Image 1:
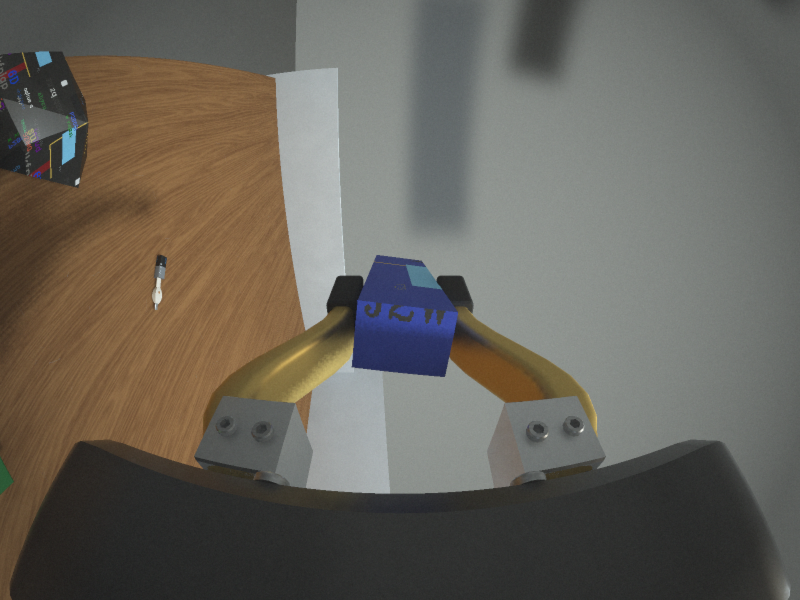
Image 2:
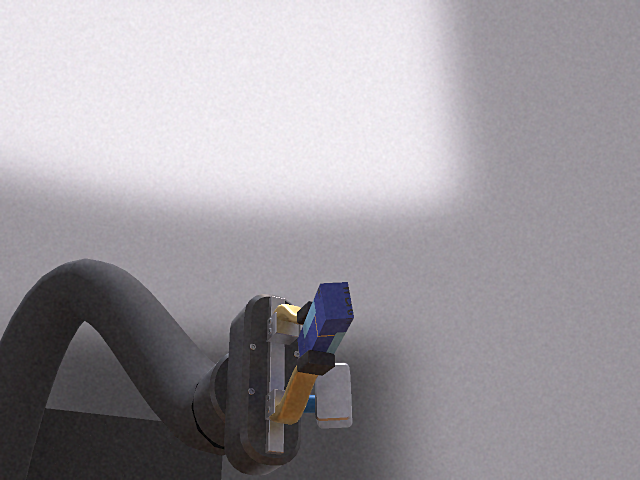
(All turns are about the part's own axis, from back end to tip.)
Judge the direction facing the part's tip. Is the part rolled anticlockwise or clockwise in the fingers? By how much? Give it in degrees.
Anticlockwise, 8 degrees
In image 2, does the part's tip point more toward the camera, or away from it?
Toward
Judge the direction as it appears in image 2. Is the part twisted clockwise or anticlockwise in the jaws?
Anticlockwise
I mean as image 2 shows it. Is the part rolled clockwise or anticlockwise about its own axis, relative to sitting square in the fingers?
Anticlockwise
